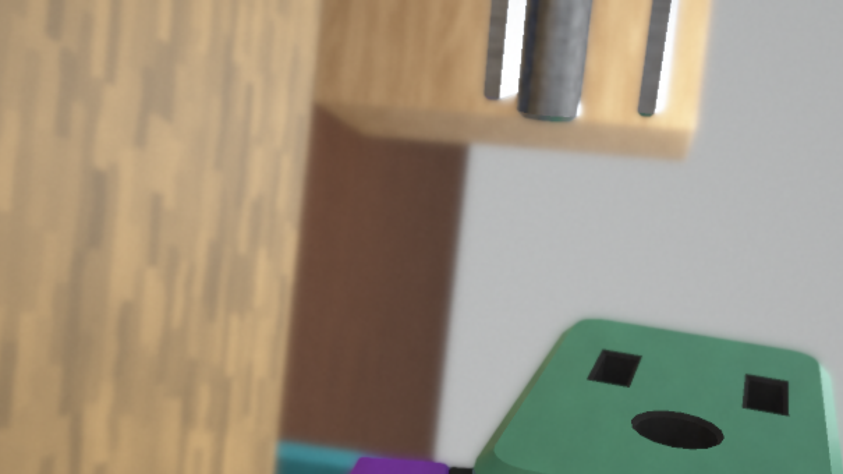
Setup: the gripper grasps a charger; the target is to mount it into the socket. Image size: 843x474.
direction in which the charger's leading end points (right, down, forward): [-0.07, 0.94, 0.34]
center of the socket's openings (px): (683, 401)
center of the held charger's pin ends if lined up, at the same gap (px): (729, 134)

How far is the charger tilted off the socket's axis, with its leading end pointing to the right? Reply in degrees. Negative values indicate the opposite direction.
0

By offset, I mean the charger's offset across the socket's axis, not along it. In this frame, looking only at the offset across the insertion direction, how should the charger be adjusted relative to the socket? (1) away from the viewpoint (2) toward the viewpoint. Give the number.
2

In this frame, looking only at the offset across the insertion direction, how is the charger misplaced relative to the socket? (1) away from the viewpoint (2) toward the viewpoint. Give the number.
1
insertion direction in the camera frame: [-0.07, 0.94, 0.34]
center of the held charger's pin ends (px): (561, 111)
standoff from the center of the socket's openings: 21.4 mm
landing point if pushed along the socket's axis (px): (533, 363)
